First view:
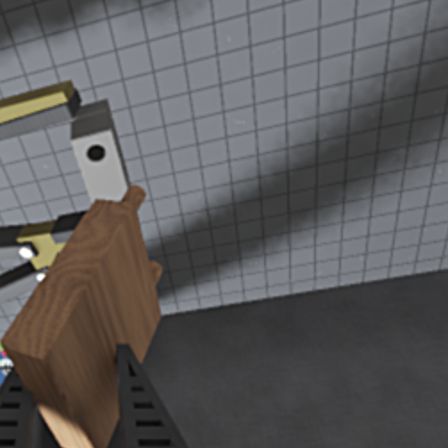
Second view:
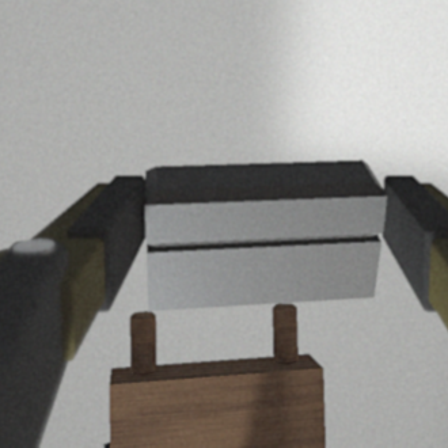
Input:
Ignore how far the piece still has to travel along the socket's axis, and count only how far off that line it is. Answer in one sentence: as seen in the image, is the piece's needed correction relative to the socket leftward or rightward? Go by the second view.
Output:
Its needed correction is rightward.

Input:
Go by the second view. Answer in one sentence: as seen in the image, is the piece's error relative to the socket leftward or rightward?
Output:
Its error is leftward.

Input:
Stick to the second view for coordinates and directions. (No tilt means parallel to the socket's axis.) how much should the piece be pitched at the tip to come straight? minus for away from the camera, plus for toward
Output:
+28°

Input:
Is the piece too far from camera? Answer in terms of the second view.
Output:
Yes

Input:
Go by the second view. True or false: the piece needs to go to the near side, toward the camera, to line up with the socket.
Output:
True

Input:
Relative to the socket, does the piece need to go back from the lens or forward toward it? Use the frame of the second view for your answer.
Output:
Forward toward the lens, 7.6 mm.

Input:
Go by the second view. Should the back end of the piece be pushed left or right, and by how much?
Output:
Left, 3°
